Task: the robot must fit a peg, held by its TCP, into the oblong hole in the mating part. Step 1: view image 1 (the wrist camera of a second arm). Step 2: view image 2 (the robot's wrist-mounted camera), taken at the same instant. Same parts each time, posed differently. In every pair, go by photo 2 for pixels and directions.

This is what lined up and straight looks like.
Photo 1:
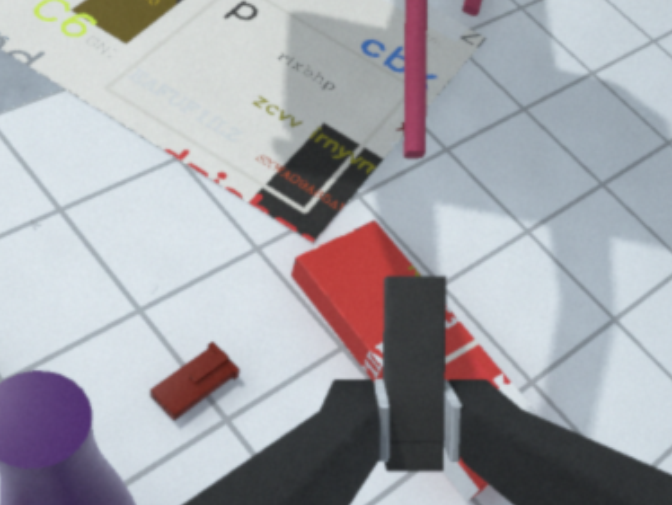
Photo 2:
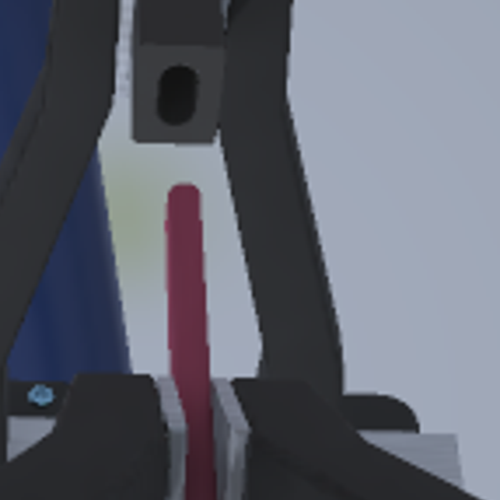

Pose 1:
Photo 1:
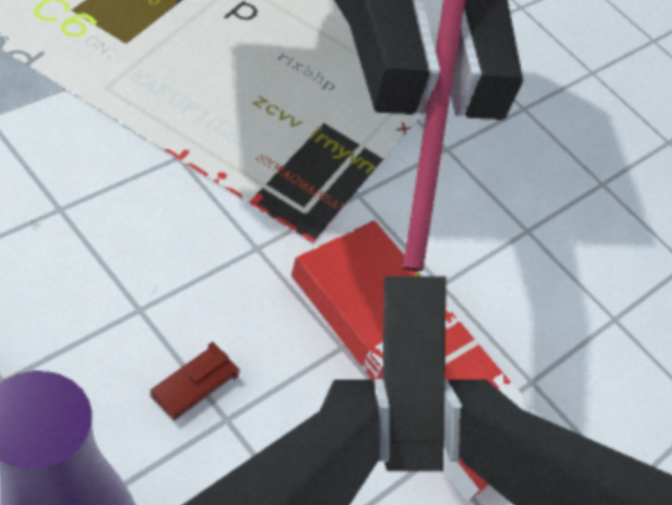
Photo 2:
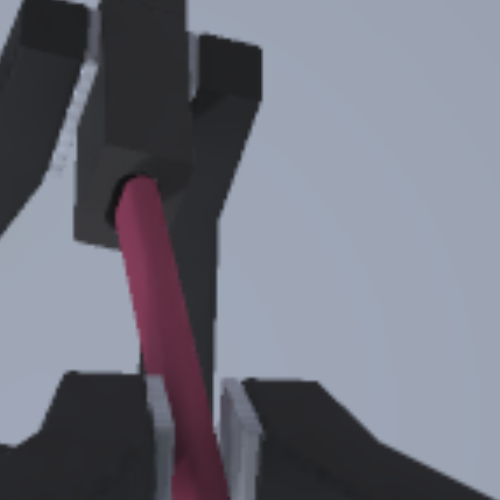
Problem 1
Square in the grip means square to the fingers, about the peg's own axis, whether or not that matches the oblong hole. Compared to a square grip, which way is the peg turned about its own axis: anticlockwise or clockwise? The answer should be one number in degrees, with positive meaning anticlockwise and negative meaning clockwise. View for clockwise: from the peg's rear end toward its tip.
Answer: -13
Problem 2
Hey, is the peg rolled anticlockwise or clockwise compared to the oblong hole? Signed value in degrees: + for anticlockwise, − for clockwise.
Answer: 0
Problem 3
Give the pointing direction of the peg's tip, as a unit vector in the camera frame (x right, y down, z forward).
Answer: [-0.10, -0.74, 0.66]
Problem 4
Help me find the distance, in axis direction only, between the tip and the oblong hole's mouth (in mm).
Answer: 2 mm

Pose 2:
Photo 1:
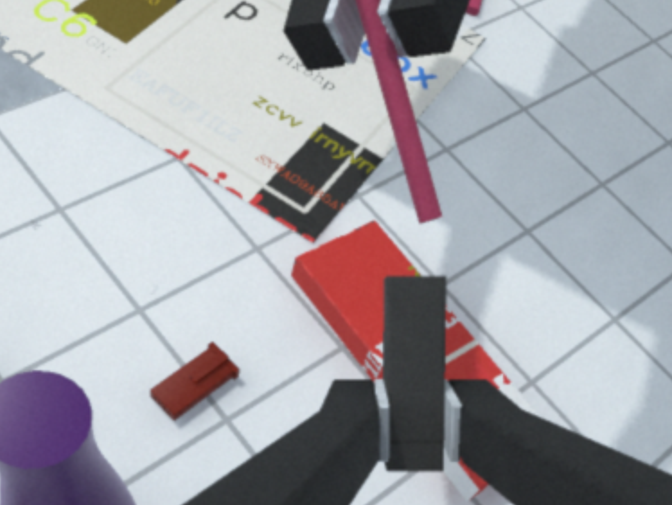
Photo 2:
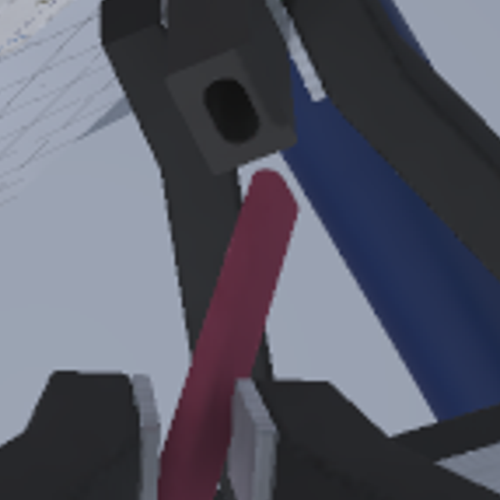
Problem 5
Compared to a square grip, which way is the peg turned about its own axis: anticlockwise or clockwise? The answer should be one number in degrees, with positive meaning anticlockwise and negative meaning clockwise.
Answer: 32
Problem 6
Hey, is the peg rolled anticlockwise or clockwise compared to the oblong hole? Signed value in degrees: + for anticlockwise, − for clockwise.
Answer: 2
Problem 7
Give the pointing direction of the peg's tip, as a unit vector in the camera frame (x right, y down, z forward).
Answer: [0.30, -0.77, 0.56]
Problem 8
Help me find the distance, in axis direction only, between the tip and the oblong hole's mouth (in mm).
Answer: 10 mm

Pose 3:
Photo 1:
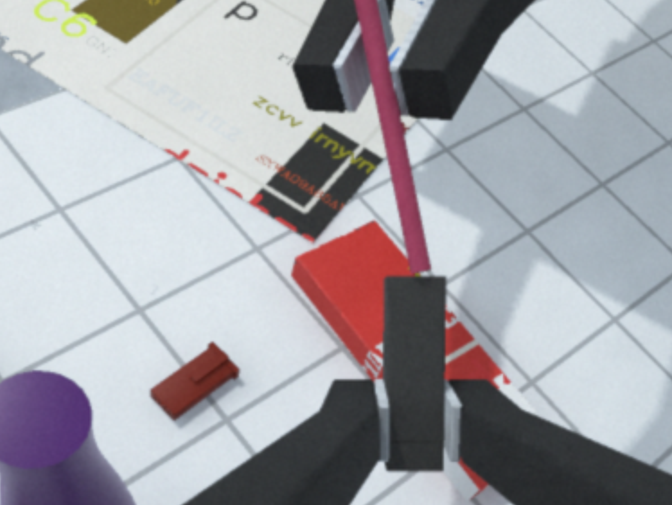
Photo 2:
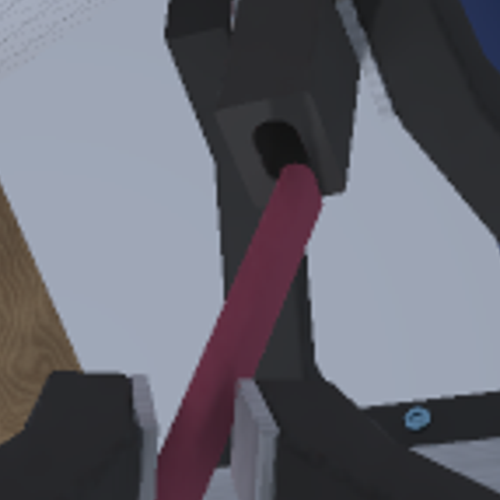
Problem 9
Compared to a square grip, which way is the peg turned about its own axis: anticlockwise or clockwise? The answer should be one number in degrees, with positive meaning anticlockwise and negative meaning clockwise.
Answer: 22
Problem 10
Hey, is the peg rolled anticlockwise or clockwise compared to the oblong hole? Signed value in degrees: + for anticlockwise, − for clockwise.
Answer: -5
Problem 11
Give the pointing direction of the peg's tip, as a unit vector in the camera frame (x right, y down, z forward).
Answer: [0.38, -0.78, 0.50]
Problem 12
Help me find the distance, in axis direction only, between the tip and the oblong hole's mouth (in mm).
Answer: 1 mm

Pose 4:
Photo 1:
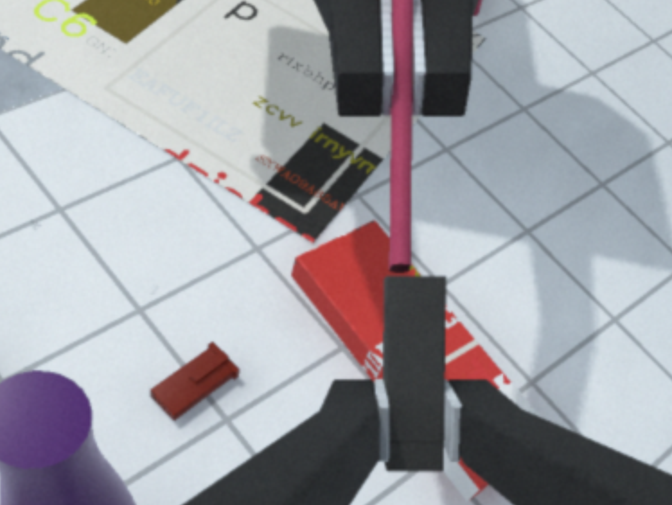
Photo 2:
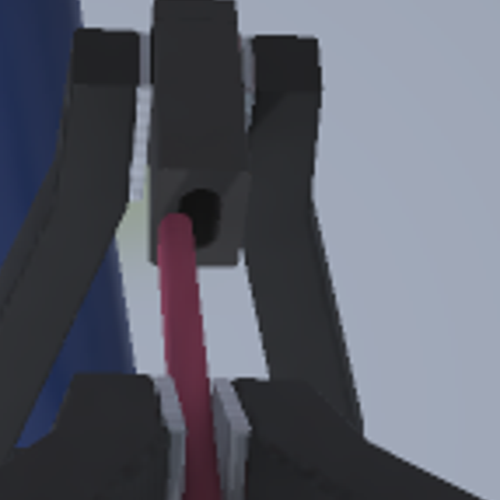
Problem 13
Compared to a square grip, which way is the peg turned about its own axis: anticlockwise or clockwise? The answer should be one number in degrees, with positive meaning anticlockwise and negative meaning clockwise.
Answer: 0
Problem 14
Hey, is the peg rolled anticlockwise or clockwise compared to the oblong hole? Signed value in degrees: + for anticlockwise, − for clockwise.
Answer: 0
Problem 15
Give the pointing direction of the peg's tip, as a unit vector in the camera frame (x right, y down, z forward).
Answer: [0.02, -0.61, 0.79]
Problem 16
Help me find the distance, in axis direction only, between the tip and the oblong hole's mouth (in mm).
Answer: 2 mm

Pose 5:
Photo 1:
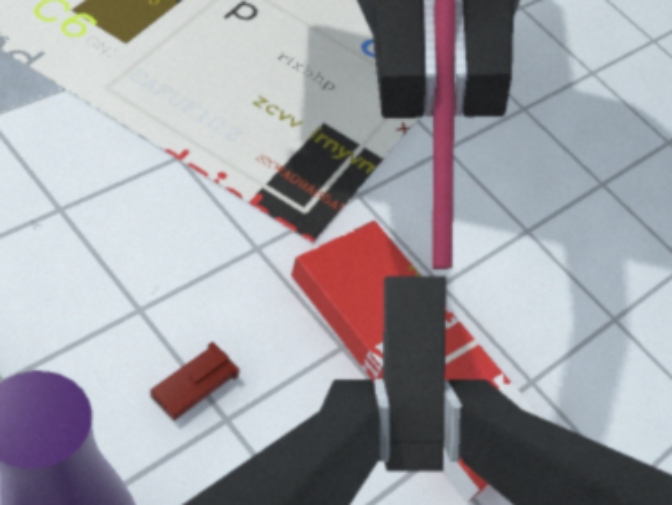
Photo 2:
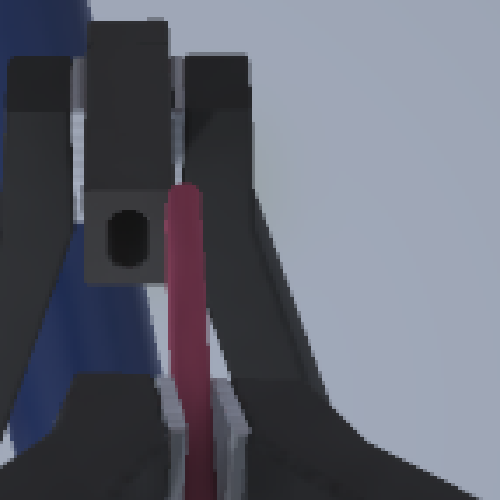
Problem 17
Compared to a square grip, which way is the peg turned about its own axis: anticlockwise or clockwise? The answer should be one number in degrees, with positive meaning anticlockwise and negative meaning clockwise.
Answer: 0
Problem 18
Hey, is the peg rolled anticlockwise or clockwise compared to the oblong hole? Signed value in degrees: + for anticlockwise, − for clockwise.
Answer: -3
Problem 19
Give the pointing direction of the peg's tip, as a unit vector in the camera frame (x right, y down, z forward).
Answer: [0.04, -0.72, 0.69]
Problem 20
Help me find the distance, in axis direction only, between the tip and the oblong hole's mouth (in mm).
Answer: 2 mm
